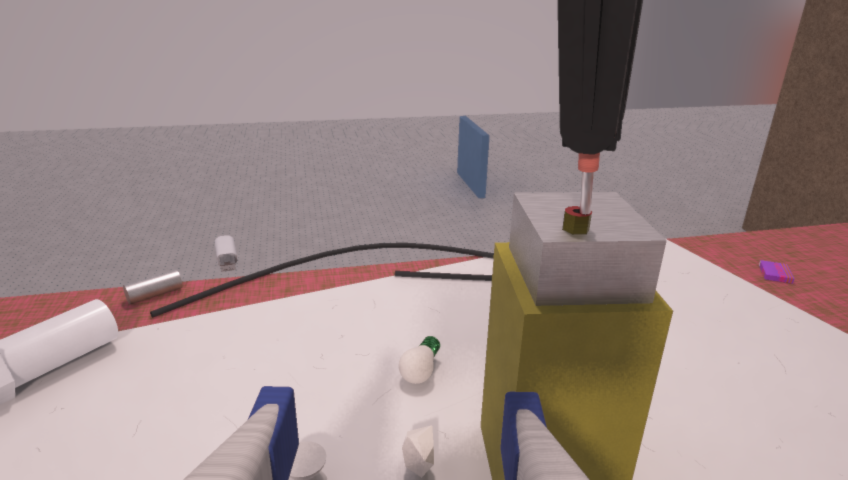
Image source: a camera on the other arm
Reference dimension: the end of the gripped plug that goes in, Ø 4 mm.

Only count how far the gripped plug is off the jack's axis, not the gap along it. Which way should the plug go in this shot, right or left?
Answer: It should go left.

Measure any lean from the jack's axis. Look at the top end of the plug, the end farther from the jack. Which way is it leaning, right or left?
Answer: Left

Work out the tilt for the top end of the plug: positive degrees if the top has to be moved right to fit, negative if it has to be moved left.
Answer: +4°

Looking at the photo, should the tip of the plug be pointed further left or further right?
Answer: It should be pointed further left.

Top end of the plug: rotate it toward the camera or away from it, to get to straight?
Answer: Away

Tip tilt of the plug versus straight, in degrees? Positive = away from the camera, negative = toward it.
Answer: +7°

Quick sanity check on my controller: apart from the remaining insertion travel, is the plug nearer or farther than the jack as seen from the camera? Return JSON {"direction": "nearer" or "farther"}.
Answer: {"direction": "nearer"}

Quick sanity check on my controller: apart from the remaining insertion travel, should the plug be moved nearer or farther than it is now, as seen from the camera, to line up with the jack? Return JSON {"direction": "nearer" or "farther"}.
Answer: {"direction": "farther"}
